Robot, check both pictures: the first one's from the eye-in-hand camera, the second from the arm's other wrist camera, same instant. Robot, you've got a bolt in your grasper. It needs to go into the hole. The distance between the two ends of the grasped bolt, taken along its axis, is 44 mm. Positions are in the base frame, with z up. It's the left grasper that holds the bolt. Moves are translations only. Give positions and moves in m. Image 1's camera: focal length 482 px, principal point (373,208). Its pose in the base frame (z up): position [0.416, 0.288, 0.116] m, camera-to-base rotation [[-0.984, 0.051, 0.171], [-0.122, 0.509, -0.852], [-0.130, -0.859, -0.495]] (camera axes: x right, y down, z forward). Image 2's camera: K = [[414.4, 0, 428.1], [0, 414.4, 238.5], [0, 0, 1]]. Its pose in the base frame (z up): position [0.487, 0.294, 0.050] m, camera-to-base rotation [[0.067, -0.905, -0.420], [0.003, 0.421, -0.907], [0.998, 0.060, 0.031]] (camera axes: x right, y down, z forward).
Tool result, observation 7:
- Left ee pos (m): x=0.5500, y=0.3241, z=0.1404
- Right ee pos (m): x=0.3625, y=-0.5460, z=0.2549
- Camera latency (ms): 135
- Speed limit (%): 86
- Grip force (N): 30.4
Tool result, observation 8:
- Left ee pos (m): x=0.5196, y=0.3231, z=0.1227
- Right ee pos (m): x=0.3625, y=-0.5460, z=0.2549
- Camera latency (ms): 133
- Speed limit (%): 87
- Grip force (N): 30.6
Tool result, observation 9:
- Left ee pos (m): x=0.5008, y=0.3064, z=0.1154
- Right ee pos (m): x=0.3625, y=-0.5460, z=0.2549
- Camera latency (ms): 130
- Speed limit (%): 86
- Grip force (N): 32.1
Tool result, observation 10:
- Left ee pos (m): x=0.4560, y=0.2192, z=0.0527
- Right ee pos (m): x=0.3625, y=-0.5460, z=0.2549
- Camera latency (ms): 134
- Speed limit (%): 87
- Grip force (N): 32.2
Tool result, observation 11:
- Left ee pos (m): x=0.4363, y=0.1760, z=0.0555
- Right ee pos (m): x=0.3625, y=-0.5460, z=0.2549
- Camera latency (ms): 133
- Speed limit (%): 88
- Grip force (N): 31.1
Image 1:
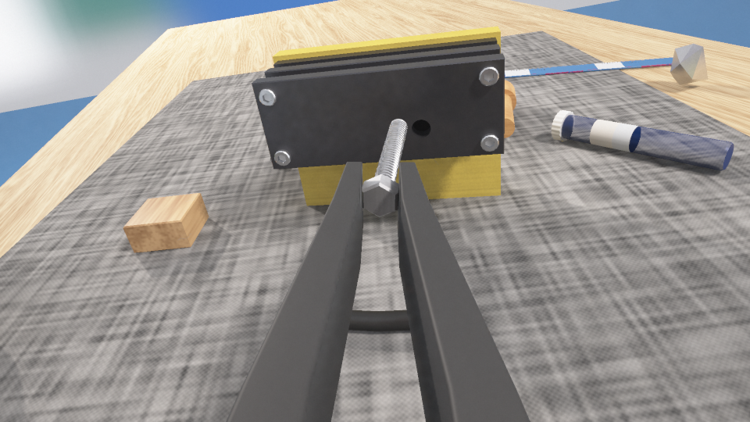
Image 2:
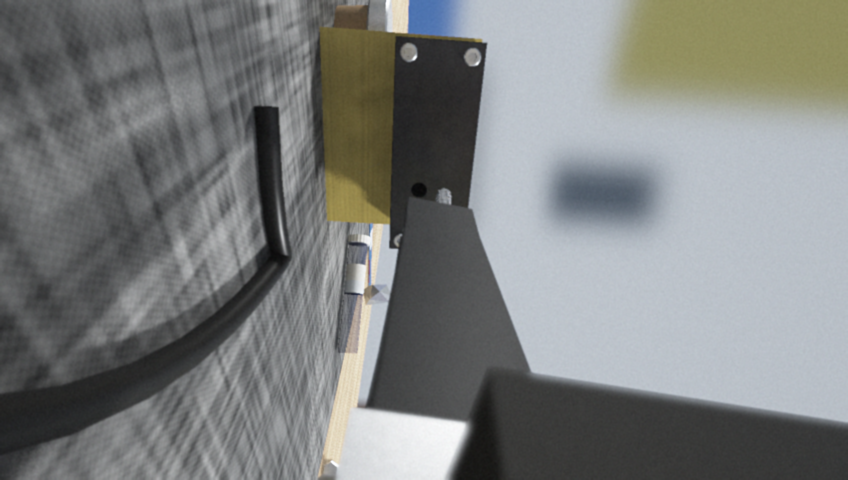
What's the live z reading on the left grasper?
0.0555
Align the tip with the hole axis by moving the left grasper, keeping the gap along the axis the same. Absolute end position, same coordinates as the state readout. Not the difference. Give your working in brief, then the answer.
Now at x=0.4363, y=0.1760, z=0.0555
Move by x=-0.0057, y=0.0000, z=-0.0099
x: 0.4363 - 0.0057 = 0.4306
y: 0.1760 + 0.0000 = 0.1760
z: 0.0555 - 0.0099 = 0.0456
Answer: x=0.4306, y=0.1760, z=0.0456
